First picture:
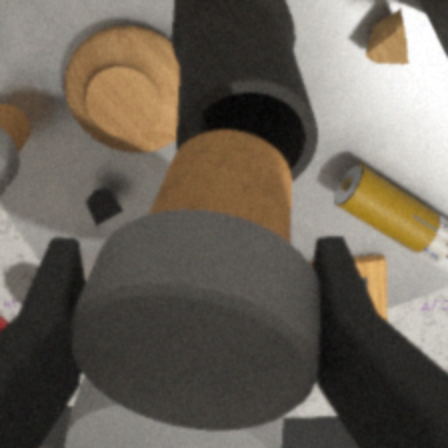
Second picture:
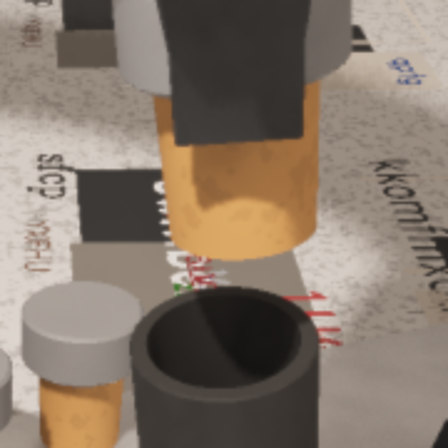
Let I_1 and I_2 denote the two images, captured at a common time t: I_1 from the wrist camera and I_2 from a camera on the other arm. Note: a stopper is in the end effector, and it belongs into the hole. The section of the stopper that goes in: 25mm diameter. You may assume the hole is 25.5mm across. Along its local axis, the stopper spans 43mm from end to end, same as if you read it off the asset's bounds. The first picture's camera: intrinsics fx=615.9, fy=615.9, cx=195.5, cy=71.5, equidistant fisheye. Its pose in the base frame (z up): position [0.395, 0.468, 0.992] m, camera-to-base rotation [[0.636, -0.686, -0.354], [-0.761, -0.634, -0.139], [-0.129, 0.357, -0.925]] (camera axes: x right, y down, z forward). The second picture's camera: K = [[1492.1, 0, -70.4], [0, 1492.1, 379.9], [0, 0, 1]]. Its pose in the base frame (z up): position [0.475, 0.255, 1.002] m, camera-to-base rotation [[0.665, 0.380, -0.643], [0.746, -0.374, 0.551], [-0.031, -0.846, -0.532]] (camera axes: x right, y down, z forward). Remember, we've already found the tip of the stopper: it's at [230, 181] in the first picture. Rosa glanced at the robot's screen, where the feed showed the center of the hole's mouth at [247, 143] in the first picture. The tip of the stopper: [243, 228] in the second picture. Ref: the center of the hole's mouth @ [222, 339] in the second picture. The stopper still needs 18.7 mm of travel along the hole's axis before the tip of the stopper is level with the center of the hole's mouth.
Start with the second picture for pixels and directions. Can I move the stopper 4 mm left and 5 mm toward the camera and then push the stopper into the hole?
Not yet. Tilt the stopper's back end 10 degrees toward the camera, pivoting on its tip. Then make that move, and push it straight in.
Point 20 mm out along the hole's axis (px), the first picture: [255, 201]
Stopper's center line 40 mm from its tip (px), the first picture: [192, 354]
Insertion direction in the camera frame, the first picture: [0.00, -0.46, 0.89]
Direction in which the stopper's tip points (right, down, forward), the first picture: [0.17, -0.47, 0.87]
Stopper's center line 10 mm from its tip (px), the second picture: [239, 170]
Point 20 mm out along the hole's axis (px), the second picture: [218, 240]
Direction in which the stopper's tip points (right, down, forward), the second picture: [0.15, 0.87, 0.47]
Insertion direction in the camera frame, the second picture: [0.16, 0.77, 0.62]
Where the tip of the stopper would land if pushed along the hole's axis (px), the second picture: [246, 321]
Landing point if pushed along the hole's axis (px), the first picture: [225, 128]
